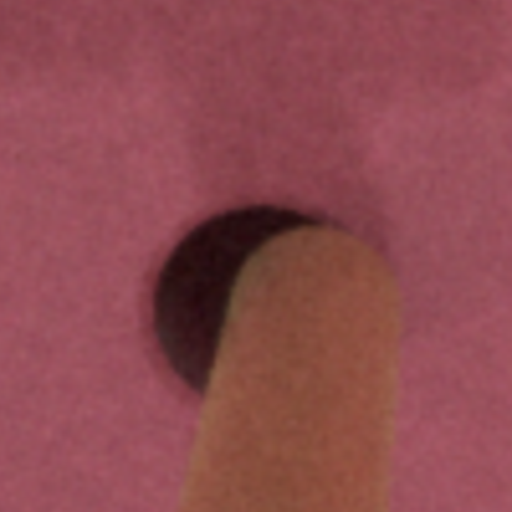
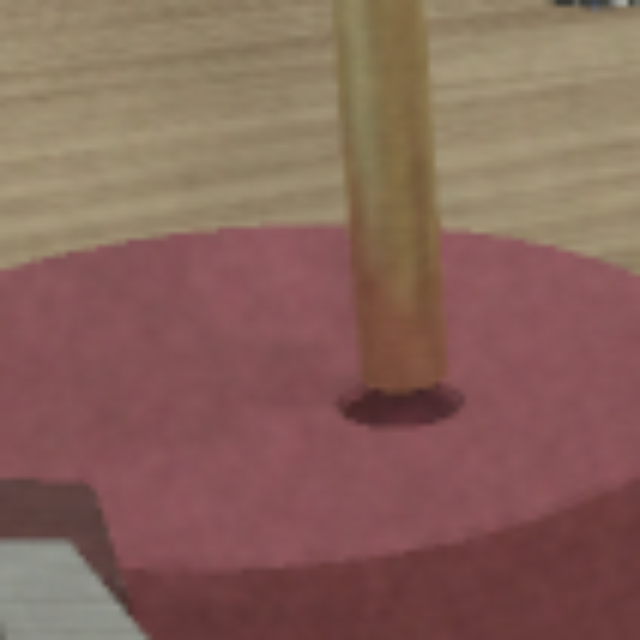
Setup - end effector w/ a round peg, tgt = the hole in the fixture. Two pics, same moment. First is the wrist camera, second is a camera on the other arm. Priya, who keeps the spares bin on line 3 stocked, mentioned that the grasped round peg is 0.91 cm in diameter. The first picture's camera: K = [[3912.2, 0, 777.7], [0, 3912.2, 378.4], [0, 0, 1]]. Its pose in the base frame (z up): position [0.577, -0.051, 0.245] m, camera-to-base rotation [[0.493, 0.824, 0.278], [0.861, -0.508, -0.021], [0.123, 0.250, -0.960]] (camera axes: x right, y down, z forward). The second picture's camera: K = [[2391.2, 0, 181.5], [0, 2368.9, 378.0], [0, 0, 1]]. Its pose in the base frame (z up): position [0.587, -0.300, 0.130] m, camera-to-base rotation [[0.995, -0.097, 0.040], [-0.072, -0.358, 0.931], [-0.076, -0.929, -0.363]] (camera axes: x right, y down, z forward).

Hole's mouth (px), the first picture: (261, 313)
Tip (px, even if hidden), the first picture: (317, 308)
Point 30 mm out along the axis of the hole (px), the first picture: (258, 465)
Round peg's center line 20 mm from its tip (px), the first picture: (302, 403)
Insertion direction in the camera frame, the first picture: [-0.12, -0.25, 0.96]
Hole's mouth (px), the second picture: (399, 403)
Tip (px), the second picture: (404, 377)
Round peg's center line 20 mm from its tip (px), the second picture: (391, 194)
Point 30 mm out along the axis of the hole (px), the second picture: (386, 118)
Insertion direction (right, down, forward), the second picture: [0.08, 0.93, 0.36]
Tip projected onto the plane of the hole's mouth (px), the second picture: (405, 391)
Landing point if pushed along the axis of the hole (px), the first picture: (316, 301)
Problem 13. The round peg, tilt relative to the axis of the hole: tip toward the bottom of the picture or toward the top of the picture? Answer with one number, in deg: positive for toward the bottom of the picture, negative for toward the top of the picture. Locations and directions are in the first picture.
0
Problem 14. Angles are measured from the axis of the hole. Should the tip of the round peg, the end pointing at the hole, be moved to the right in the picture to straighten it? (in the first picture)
No
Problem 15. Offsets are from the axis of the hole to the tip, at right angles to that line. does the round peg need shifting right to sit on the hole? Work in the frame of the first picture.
no
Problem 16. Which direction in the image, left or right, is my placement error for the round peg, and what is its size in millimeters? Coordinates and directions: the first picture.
Right, 3 mm
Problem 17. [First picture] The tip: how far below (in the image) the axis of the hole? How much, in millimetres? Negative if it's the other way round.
-1
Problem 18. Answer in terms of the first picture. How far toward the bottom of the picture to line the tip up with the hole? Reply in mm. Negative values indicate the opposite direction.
1
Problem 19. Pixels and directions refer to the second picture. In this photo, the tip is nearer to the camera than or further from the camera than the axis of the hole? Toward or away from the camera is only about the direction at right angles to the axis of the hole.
Further
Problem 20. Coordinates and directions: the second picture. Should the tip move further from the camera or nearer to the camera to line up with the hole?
Nearer
